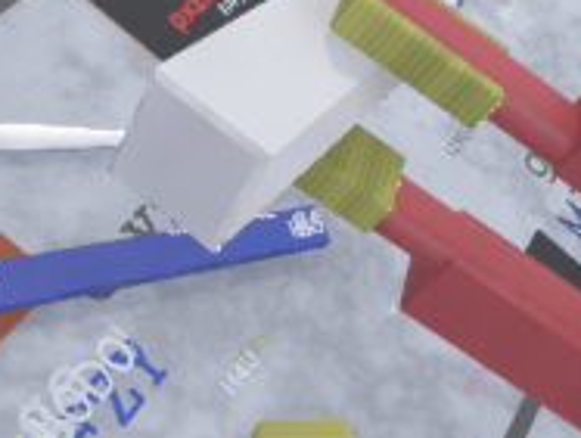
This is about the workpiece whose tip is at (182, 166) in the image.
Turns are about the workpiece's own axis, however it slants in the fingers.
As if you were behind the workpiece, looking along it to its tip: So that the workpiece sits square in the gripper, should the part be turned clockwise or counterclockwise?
counterclockwise
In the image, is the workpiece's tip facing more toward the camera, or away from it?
toward
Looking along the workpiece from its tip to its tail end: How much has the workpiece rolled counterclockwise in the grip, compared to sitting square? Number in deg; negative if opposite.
+8.0
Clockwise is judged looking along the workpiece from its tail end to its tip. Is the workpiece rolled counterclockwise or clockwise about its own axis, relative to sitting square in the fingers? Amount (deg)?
clockwise, 8.0 degrees
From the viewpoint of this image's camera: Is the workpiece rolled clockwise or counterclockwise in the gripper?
counterclockwise
